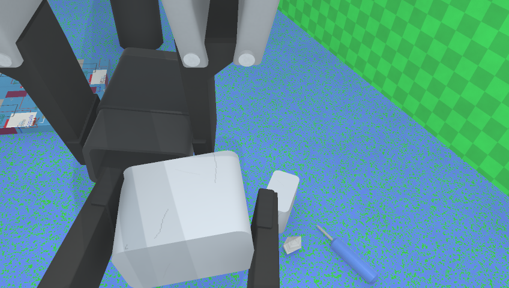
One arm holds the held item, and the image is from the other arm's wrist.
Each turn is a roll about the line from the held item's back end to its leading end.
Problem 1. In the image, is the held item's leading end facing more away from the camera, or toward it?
Away
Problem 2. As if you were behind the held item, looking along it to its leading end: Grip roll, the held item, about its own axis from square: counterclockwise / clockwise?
Counterclockwise
